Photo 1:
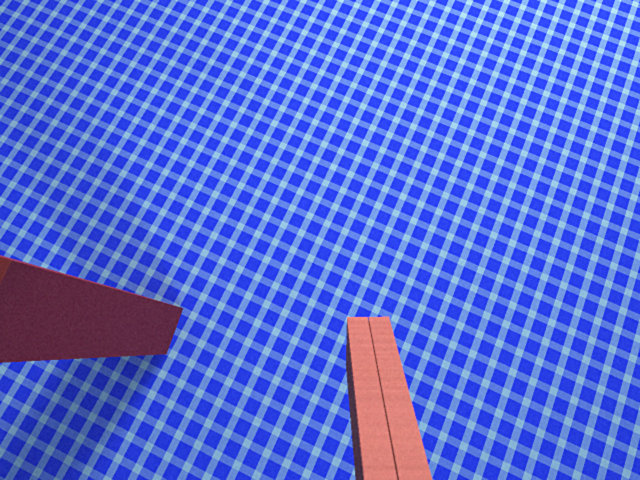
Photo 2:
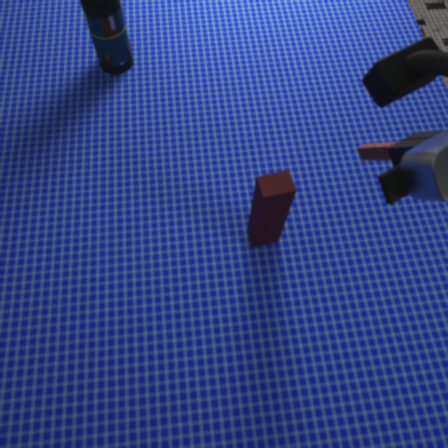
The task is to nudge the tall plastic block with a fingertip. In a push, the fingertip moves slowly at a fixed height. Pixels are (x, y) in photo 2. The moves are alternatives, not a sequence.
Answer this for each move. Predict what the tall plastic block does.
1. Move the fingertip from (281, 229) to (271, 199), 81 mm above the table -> It starts to tip over.
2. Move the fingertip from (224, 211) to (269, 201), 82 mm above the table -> It starts to tip over.
